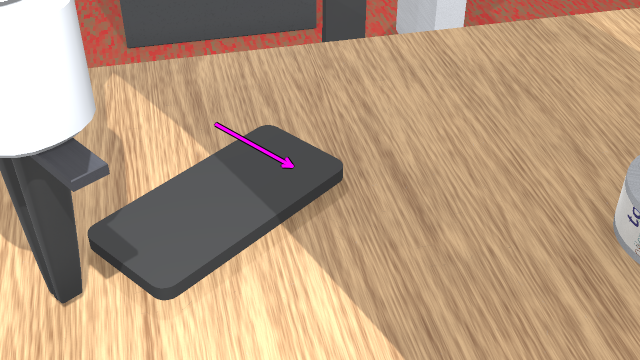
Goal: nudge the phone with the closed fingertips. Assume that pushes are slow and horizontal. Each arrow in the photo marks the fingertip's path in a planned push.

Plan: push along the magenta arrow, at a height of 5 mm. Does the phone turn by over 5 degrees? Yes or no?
Yes
